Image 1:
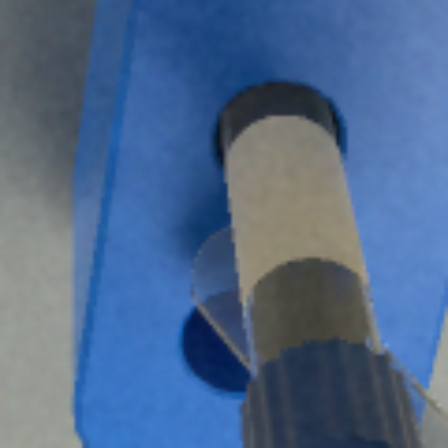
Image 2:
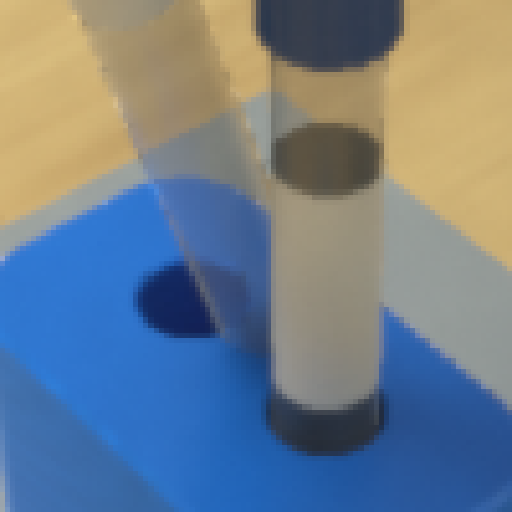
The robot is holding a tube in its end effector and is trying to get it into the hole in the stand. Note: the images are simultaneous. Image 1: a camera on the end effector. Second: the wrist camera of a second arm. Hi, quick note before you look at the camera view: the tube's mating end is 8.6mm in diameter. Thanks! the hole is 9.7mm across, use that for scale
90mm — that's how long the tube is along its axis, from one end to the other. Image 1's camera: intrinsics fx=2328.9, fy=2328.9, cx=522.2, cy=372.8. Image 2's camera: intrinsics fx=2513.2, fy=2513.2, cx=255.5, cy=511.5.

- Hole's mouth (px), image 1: (242, 343)
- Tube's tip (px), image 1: (237, 269)
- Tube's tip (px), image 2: (267, 315)
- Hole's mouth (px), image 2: (193, 296)
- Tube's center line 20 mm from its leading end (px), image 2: (211, 181)
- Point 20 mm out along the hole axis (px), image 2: (185, 114)
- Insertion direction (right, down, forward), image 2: [0.01, 0.67, 0.74]
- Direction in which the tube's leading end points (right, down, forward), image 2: [0.22, 0.45, 0.86]
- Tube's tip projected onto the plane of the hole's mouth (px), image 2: (267, 336)
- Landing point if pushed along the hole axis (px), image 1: (235, 253)
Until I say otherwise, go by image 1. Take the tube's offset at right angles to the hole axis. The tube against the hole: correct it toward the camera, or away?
away
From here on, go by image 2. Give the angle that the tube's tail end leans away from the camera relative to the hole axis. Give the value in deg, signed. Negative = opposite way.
-14
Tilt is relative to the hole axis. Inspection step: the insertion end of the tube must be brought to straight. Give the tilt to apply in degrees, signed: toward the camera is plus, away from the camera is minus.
14°
